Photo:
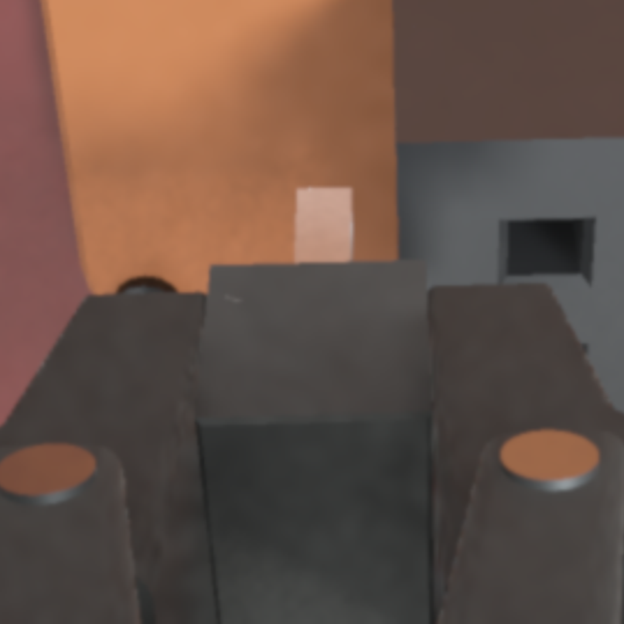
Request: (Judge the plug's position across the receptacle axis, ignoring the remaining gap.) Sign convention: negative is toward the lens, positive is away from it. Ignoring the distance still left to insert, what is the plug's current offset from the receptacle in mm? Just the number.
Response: -5.3

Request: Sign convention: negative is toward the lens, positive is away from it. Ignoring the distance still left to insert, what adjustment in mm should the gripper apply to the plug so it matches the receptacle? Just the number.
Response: 5.3

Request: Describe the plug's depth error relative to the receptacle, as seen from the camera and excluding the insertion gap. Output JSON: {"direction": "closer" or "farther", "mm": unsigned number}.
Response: {"direction": "closer", "mm": 5.3}

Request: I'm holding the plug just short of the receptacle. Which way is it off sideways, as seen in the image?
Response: Left.

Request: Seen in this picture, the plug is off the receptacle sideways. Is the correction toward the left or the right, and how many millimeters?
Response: Toward the right, 15.0 mm

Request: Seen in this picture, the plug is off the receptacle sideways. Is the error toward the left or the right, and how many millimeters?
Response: Toward the left, 15.0 mm
